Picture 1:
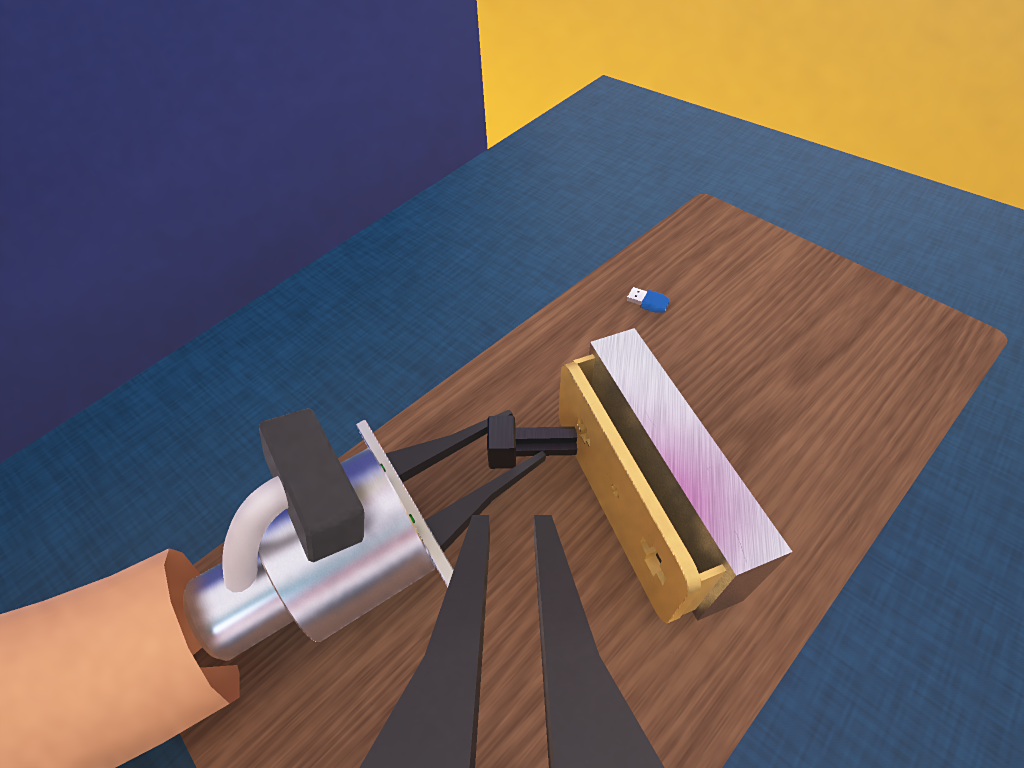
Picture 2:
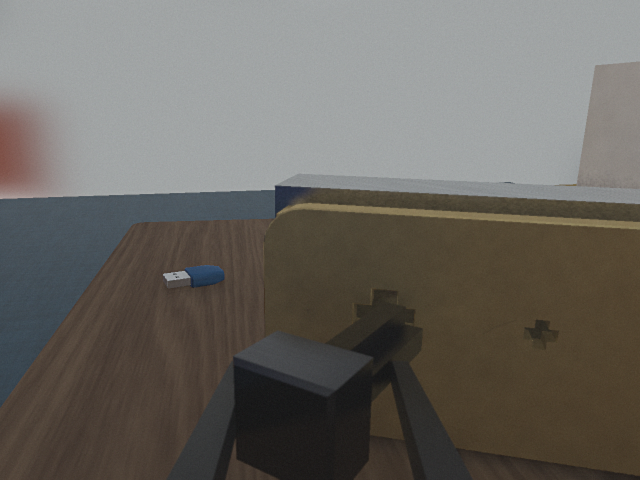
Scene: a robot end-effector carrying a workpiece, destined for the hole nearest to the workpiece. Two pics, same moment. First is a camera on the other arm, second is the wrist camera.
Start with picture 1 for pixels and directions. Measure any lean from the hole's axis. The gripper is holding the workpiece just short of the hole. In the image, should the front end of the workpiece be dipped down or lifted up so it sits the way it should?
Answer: up

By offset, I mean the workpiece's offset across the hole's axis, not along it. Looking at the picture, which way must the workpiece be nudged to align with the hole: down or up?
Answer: Up

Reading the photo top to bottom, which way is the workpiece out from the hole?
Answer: Toward the bottom

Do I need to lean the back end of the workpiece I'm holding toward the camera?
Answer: Yes.

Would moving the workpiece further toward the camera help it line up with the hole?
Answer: No

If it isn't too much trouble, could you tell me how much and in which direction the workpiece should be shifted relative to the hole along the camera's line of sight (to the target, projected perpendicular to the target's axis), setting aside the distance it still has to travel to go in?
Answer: 0.9 mm away from the camera

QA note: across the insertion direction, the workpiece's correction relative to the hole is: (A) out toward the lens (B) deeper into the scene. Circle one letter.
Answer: B
